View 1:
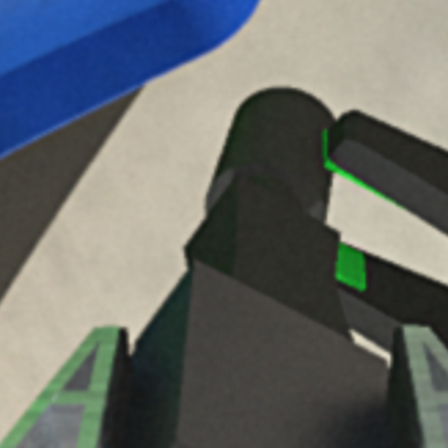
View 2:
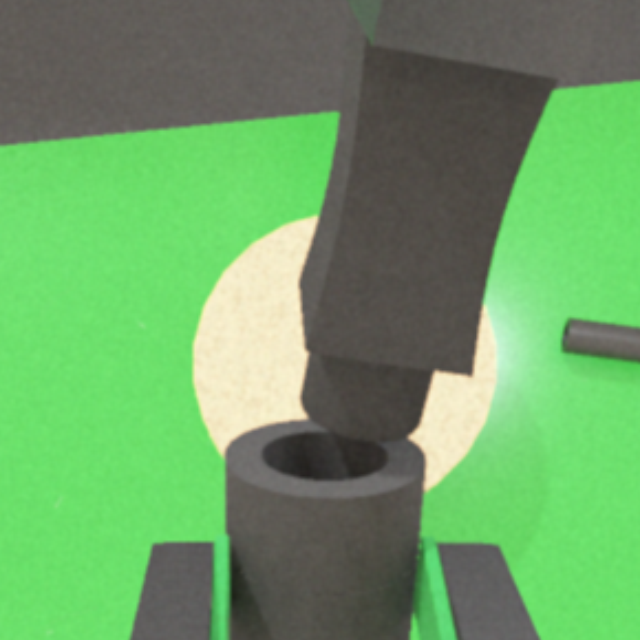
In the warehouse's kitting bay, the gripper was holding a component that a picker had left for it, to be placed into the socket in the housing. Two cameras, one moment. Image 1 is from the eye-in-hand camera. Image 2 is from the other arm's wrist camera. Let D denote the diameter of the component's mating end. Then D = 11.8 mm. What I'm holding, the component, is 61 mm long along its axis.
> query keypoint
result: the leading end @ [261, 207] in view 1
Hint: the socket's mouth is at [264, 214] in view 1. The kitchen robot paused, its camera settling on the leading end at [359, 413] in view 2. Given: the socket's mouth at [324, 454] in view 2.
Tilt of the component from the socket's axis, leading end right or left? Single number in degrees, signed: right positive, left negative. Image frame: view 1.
-8

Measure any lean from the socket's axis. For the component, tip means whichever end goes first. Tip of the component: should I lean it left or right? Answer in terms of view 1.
Right.

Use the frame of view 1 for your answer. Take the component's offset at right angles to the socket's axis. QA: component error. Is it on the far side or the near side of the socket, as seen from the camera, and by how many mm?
Near side, 3.8 mm

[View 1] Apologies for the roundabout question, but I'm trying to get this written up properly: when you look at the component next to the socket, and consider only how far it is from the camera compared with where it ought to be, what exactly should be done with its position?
Move it farther from the camera

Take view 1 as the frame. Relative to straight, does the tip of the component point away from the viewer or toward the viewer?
away

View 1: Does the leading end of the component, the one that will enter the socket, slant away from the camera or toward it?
away
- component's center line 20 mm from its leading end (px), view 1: [261, 287]
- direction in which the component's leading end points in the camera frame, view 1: [0.00, -0.65, 0.76]
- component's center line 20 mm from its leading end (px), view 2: [408, 200]
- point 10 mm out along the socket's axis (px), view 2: [328, 352]
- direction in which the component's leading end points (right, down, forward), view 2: [-0.16, 0.82, 0.55]
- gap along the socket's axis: 3.4 mm
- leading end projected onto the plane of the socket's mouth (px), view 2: [357, 446]
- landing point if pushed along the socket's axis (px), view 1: [265, 194]
